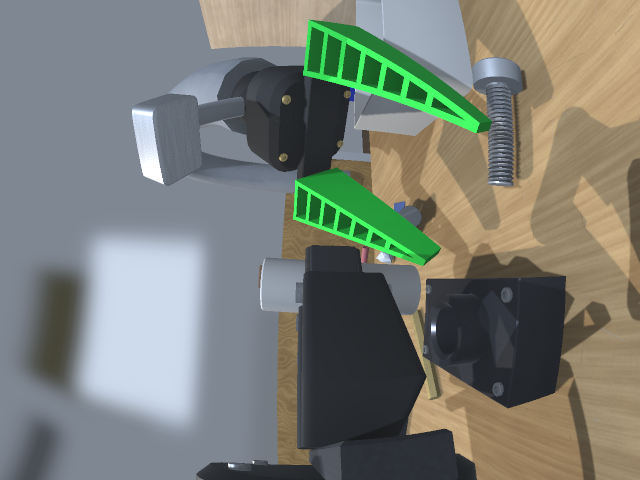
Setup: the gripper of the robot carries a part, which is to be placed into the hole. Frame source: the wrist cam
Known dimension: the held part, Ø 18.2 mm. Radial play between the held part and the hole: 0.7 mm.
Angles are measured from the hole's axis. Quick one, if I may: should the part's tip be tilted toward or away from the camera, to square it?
Toward
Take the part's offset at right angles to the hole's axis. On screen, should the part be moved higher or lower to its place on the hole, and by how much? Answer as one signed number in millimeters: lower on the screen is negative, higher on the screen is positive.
-15.8 mm
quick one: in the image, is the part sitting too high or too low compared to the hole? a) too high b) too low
a
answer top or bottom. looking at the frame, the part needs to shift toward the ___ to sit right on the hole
bottom
